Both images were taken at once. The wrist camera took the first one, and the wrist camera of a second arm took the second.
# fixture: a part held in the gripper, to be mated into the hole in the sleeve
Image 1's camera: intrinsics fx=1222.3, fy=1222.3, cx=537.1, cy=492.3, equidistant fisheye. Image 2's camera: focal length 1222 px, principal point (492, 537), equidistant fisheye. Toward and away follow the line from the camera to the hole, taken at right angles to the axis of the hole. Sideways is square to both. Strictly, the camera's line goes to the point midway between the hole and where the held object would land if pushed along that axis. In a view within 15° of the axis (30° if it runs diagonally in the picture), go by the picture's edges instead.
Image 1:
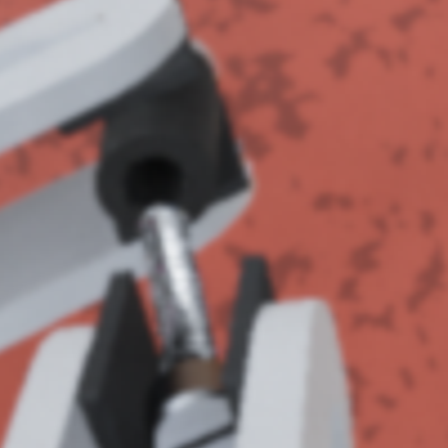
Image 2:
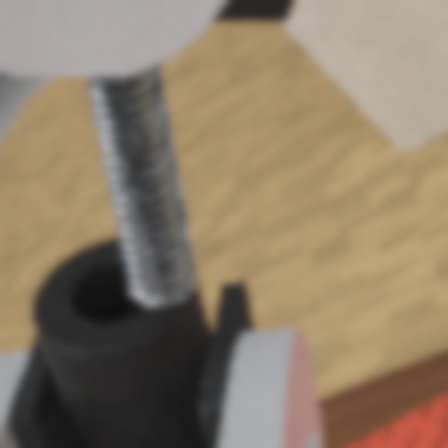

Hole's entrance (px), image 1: (155, 185)
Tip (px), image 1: (163, 225)
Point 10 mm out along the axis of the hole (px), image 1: (151, 240)
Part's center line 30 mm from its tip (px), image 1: (200, 408)
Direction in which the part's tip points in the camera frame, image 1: [-0.34, -0.67, 0.66]
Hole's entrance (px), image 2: (111, 289)
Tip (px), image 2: (165, 286)
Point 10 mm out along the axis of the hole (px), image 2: (77, 183)
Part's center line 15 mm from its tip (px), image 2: (129, 101)
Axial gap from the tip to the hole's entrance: 1 mm
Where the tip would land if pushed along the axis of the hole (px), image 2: (167, 292)
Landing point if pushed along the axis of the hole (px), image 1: (164, 221)
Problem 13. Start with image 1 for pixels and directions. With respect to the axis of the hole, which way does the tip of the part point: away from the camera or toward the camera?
Away
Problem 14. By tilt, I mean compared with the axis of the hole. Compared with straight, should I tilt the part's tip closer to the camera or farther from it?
Closer to the camera.
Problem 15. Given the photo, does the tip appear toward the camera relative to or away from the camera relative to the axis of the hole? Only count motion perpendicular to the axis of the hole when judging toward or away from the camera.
Away
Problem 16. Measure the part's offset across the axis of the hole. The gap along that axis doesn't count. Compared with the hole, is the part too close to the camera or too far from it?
Too far
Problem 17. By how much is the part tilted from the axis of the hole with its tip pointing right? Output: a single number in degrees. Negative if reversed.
-7
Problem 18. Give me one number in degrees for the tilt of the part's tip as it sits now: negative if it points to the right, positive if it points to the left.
+7°
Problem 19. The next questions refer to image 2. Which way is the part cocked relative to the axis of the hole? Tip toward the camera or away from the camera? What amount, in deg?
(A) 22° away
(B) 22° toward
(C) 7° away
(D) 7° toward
D
